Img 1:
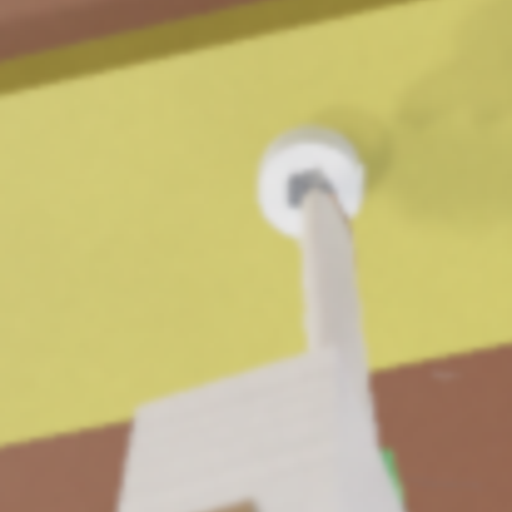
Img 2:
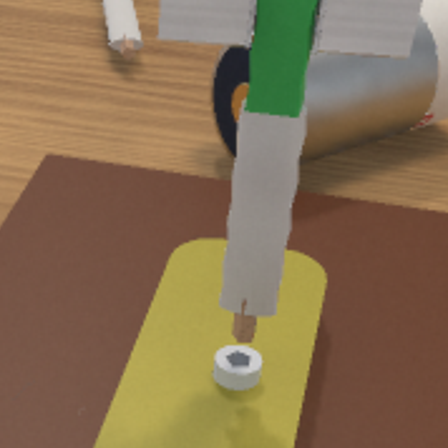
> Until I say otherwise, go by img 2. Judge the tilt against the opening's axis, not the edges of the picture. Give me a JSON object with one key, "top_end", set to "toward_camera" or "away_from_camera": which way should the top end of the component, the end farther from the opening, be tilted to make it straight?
{"top_end": "away_from_camera"}
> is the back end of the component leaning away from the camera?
no
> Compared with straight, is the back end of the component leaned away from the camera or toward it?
Toward the camera
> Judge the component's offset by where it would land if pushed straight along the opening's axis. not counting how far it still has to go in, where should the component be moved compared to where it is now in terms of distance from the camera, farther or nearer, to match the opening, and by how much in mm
farther, 1.3 mm
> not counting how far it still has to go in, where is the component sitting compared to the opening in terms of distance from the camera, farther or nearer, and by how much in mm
nearer, 1.3 mm
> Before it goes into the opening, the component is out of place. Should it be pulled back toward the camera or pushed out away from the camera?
Pushed out
